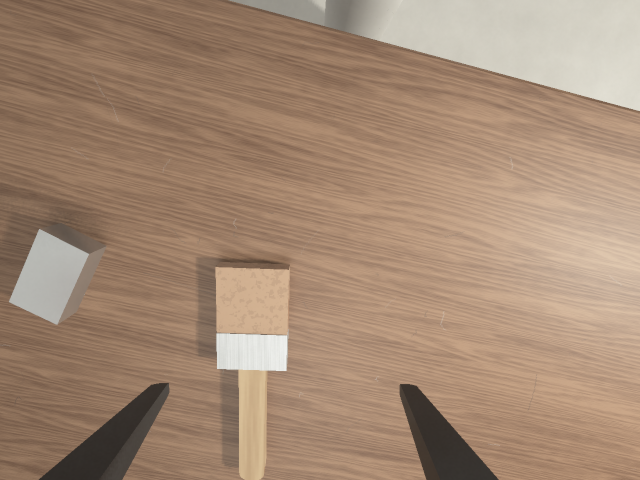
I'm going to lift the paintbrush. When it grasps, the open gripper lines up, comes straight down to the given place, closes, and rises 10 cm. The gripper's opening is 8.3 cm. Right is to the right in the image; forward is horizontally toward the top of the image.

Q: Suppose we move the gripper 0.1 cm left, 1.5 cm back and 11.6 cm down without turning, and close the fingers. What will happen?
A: A finger hits the paintbrush on the way in.

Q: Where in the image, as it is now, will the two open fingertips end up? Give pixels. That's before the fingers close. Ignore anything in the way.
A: (234, 303) and (359, 304)

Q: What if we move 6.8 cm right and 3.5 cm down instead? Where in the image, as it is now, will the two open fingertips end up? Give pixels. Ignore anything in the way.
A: (349, 340) and (532, 341)

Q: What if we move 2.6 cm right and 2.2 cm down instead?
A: (250, 355) and (449, 356)
